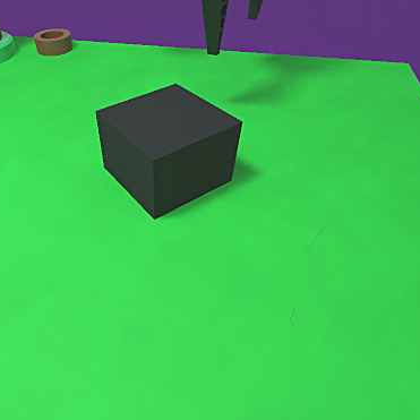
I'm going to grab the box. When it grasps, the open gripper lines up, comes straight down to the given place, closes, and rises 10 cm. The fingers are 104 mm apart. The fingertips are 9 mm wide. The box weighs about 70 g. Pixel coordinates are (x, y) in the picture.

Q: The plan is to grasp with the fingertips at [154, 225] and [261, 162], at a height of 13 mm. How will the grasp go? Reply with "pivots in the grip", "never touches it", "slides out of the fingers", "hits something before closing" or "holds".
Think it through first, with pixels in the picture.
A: Way in: clear.
Between the pads: nothing. They close 4 mm to the side of it.
Answer: never touches it
